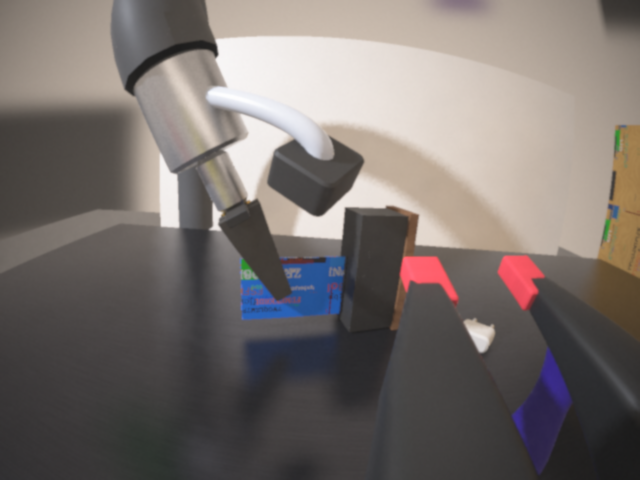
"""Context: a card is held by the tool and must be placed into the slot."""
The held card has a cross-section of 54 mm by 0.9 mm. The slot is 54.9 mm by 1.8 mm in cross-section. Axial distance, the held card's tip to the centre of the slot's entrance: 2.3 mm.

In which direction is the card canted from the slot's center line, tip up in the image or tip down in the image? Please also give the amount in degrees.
0 degrees
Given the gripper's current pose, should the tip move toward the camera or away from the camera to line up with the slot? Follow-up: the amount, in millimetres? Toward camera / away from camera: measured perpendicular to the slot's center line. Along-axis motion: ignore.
Unclear from this view: probably between 9 mm toward and 2 mm away. I'd look again from closer, or from another side.
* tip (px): (341, 285)
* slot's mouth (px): (344, 285)
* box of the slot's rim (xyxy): [341, 256, 348, 313]
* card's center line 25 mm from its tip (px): (314, 287)
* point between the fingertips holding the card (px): (283, 294)
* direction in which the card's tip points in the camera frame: [0.96, -0.01, 0.29]
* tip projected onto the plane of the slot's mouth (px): (344, 285)
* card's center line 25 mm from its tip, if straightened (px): (314, 287)
